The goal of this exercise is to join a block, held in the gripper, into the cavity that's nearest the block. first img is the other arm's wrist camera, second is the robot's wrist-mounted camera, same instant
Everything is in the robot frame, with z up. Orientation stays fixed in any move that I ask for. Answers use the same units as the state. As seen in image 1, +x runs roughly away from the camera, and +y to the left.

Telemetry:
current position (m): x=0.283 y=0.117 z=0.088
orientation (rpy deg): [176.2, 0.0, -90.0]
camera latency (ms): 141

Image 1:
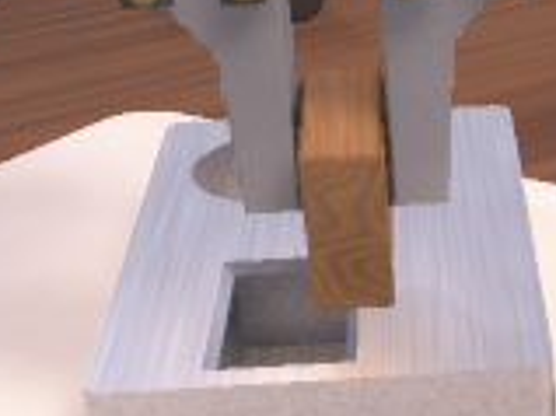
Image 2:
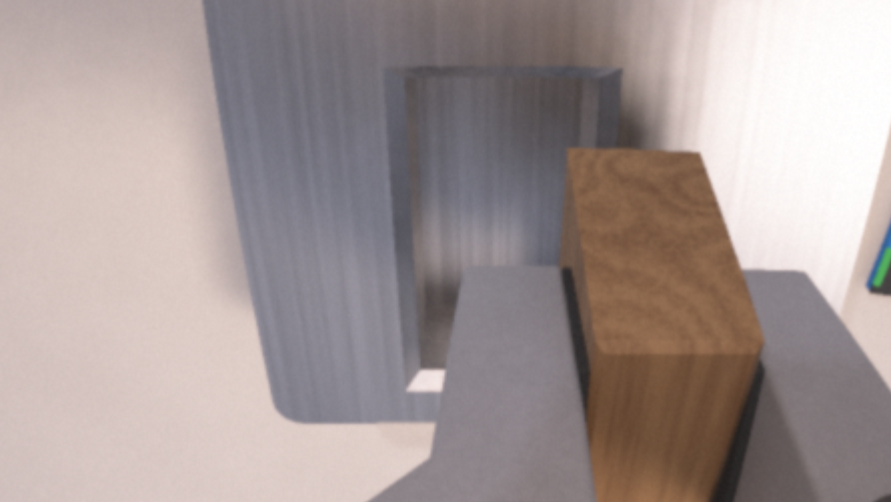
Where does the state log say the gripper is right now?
x=0.283 y=0.117 z=0.088

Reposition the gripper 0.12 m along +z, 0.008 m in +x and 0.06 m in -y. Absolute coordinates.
x=0.291 y=0.057 z=0.208
